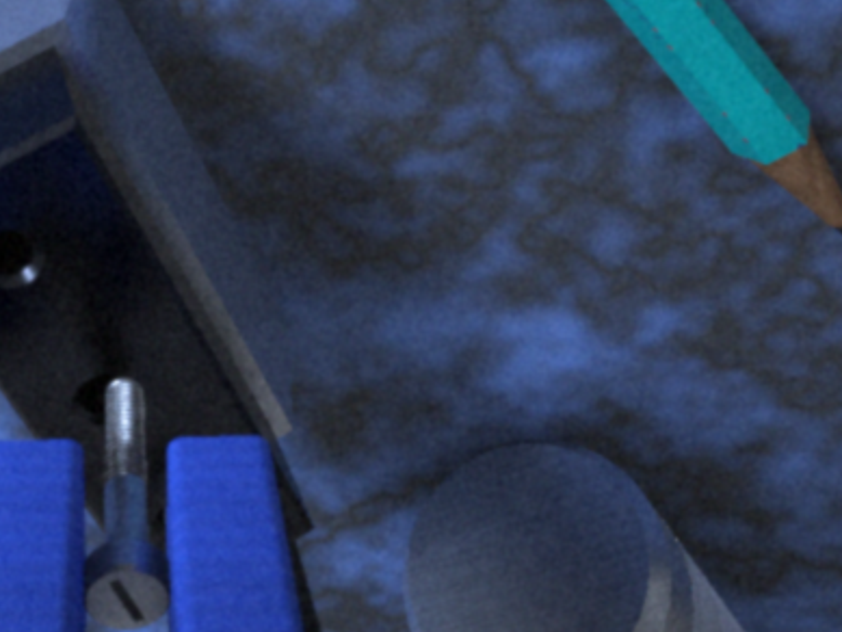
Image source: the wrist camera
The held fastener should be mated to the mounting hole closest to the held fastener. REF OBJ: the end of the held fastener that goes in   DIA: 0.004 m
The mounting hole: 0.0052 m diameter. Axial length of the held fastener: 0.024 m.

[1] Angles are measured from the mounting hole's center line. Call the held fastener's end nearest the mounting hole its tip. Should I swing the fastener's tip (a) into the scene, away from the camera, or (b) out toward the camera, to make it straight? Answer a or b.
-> b

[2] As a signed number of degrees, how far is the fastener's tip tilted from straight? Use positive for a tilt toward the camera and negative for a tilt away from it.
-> -2°

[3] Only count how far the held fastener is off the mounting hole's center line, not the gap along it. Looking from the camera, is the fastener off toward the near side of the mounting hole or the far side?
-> Near side

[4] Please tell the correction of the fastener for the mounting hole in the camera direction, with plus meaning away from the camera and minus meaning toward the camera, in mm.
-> +2.0 mm

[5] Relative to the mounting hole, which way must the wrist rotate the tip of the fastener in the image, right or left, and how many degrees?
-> Left, 10 degrees

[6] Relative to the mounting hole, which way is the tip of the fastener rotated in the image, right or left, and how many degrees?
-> Right, 10 degrees

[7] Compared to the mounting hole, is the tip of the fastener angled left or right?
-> Right.

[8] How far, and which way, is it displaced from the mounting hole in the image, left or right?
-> 2.4 mm right

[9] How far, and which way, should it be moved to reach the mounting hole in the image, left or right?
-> 2.4 mm left

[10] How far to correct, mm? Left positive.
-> 2.4 mm
